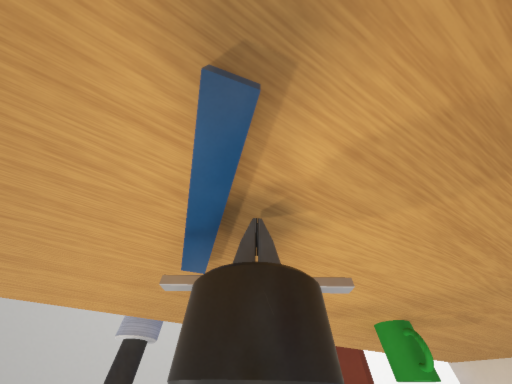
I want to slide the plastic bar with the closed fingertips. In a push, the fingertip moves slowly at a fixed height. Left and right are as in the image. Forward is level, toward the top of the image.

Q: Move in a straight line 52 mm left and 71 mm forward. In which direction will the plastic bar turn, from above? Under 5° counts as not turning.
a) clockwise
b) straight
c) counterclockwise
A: c

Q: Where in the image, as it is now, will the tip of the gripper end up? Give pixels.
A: [164, 138]
